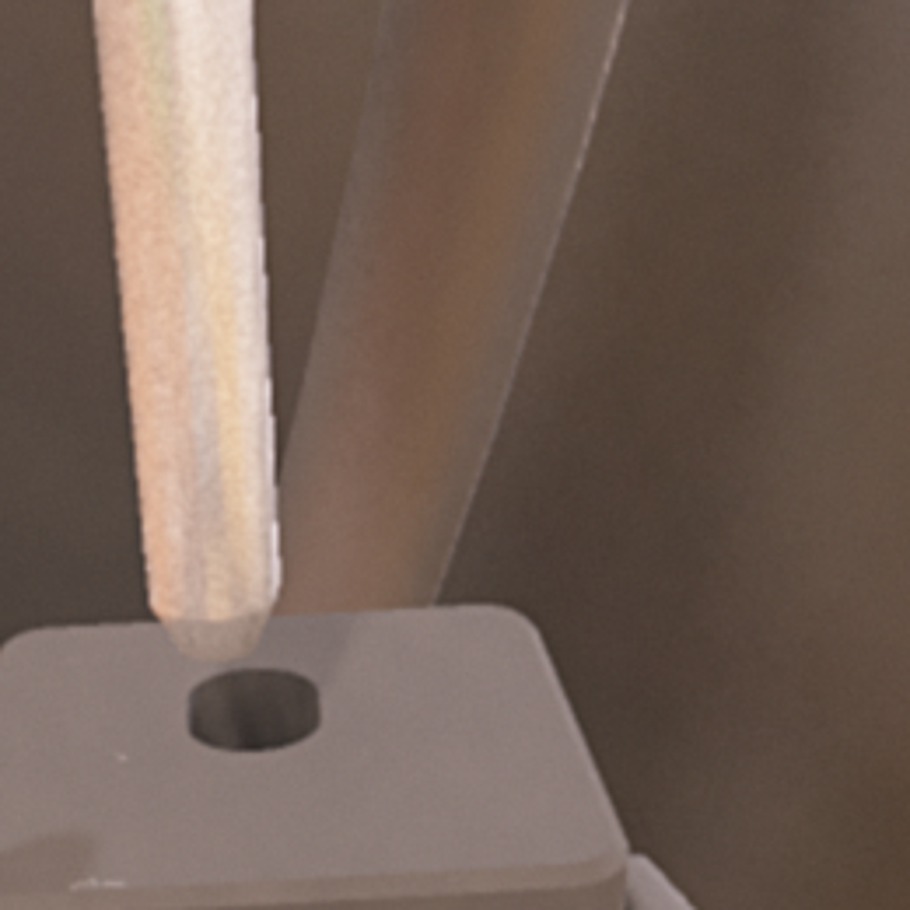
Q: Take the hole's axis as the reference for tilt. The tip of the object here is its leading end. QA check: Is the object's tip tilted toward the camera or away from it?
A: The tip is tilted 2.3° toward the camera.
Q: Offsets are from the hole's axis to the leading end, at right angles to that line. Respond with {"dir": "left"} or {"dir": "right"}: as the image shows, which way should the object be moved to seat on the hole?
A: {"dir": "right"}
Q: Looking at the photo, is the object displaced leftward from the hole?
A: Yes
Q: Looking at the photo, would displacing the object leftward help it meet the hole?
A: No
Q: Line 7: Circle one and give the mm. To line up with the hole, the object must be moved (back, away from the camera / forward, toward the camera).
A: Back, away from the camera, 6.6 mm
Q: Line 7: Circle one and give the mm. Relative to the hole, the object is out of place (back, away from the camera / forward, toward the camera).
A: Forward, toward the camera, 6.6 mm
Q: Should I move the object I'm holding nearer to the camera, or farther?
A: I should move it farther.
